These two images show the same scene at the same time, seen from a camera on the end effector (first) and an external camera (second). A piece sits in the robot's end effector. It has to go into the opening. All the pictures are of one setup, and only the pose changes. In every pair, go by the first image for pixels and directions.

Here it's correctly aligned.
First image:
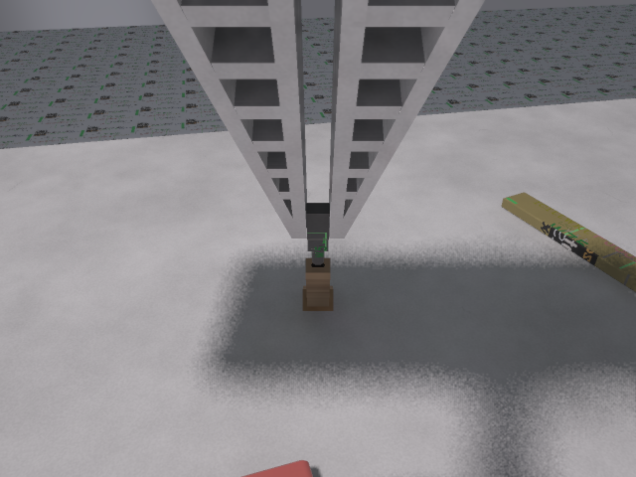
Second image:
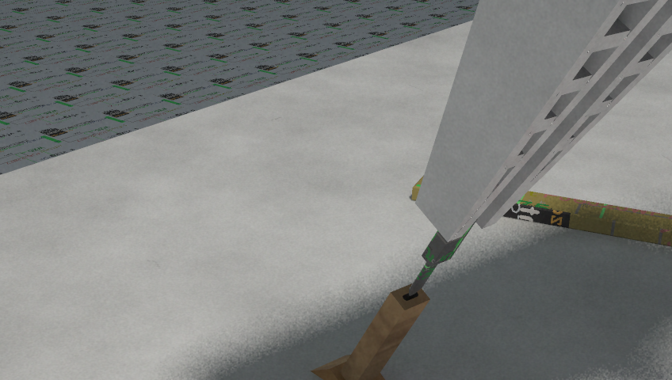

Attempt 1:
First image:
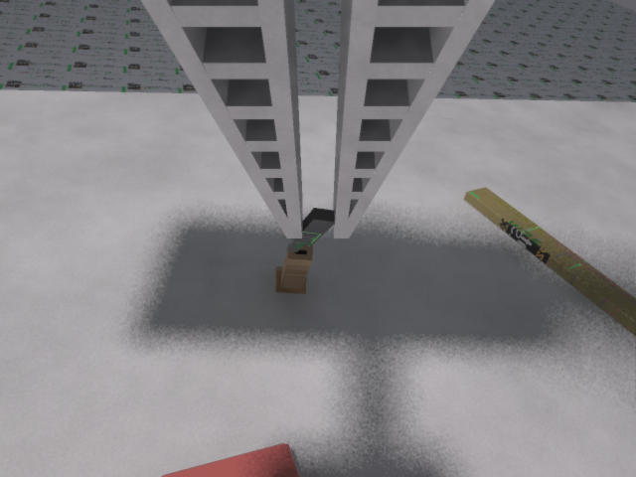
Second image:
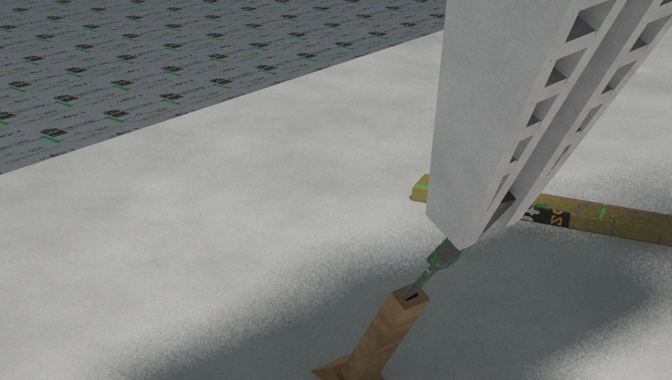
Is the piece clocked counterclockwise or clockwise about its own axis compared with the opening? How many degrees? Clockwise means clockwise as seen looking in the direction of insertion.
Counterclockwise, 1°
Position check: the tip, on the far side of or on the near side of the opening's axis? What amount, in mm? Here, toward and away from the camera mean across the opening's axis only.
Near side, 2 mm
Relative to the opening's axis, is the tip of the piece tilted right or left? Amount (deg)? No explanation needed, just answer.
Left, 10°

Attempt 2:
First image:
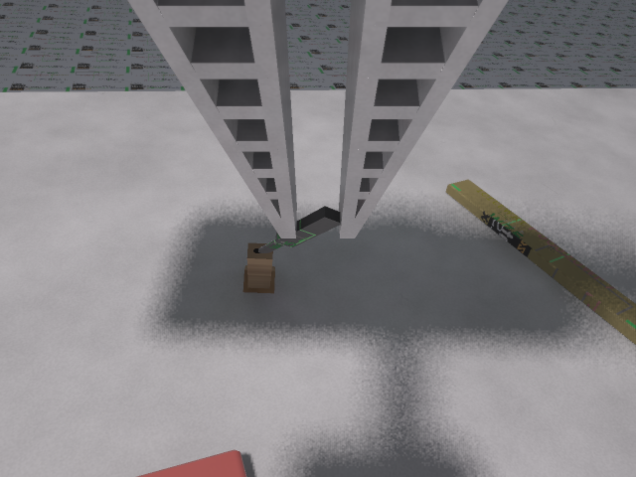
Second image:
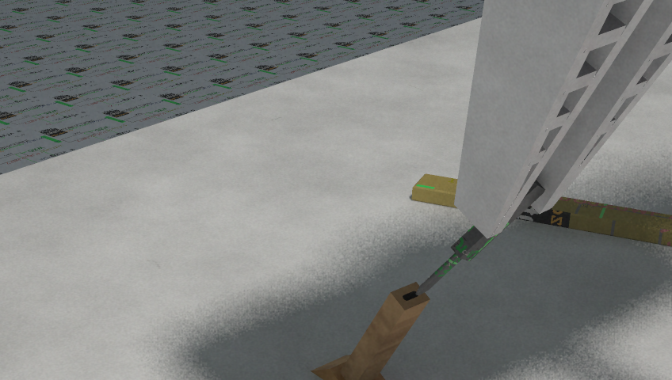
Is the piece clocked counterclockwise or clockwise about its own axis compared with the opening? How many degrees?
Clockwise, 2°
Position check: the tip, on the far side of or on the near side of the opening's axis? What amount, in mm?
Near side, 1 mm
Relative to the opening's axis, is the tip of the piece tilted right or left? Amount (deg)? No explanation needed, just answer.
Left, 32°

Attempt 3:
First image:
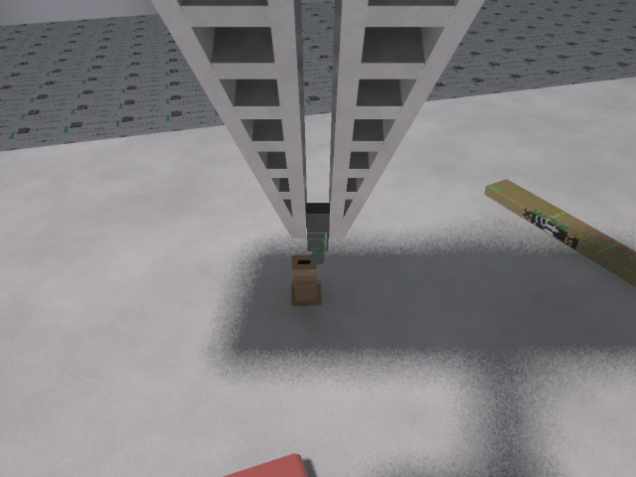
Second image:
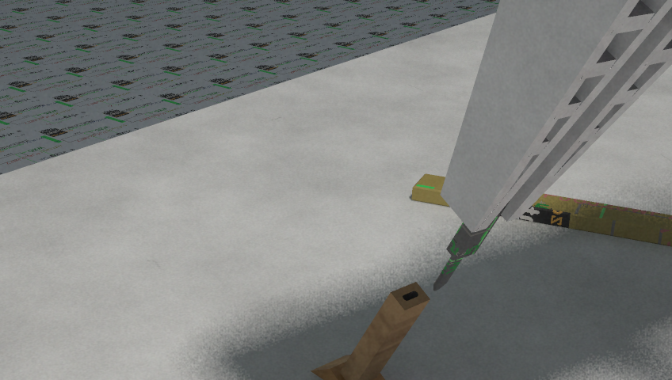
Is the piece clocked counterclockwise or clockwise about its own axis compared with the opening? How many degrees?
Clockwise, 2°
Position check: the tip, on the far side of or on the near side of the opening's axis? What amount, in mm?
Near side, 2 mm
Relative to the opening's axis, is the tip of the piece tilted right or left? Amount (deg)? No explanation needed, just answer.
0°

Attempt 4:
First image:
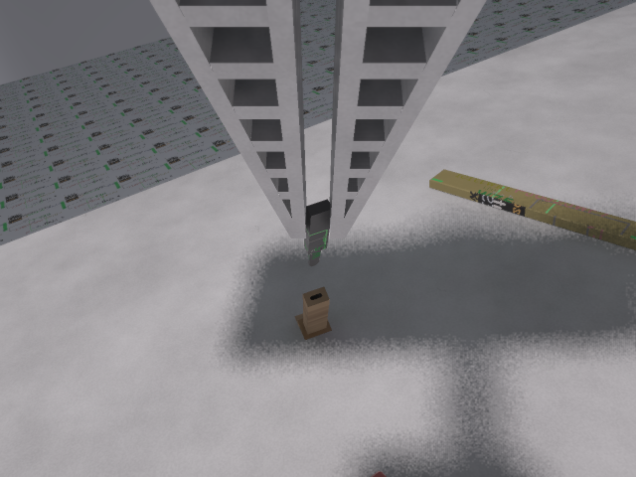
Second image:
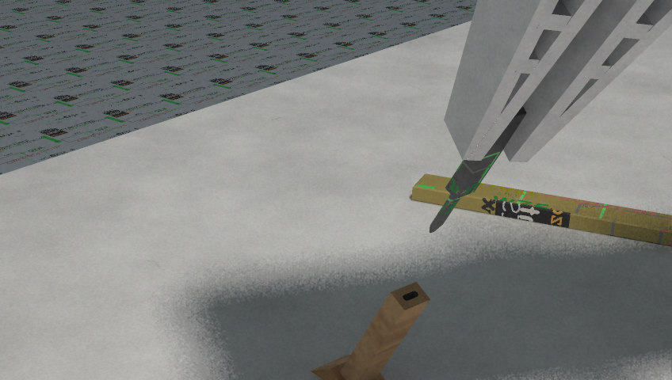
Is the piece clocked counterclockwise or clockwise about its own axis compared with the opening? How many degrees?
Counterclockwise, 2°
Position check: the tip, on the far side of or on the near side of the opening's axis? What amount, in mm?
Far side, 4 mm
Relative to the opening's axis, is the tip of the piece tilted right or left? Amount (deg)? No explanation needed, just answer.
Left, 2°

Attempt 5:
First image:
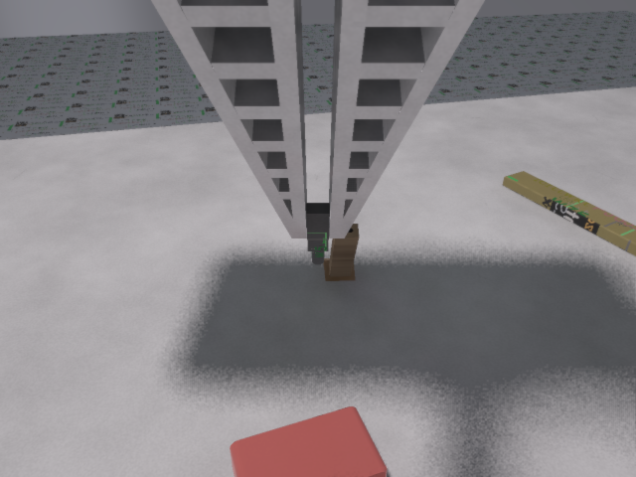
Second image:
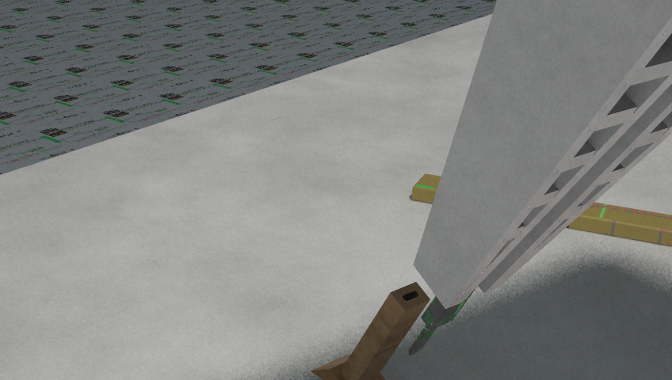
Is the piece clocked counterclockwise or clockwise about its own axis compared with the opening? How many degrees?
Clockwise, 2°
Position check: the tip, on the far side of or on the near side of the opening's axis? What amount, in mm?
Near side, 15 mm
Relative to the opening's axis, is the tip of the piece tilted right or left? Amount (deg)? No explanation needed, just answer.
Right, 2°
